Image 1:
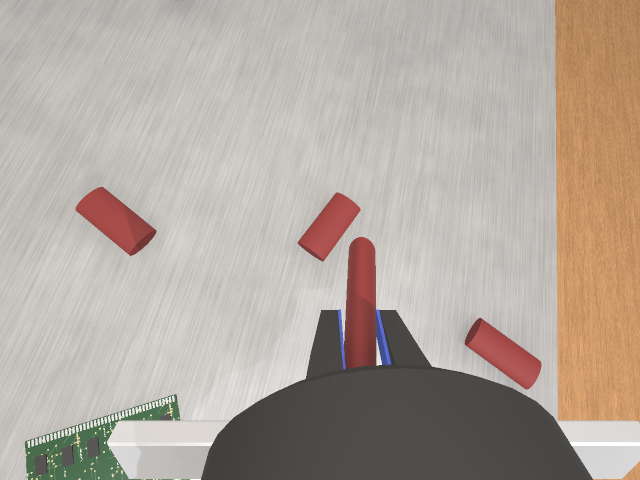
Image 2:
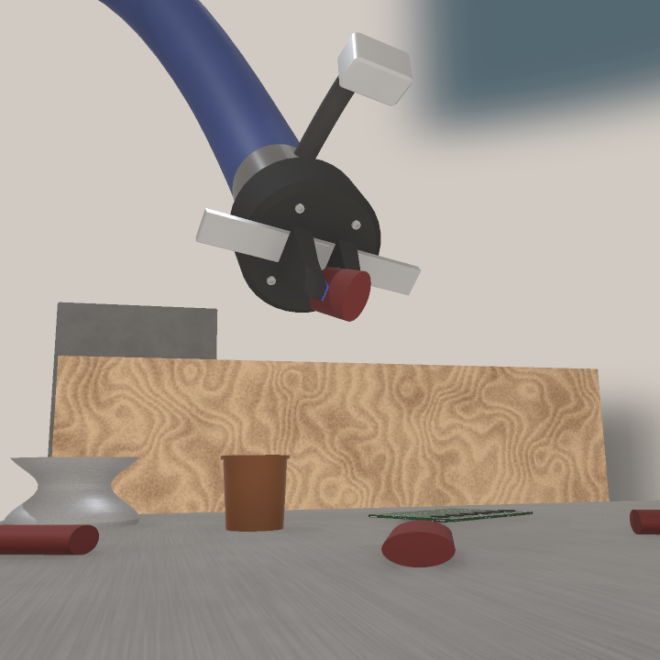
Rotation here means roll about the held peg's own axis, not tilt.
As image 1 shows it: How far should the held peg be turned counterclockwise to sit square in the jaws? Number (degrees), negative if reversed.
-8

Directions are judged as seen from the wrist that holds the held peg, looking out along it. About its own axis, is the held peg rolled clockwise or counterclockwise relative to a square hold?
counterclockwise
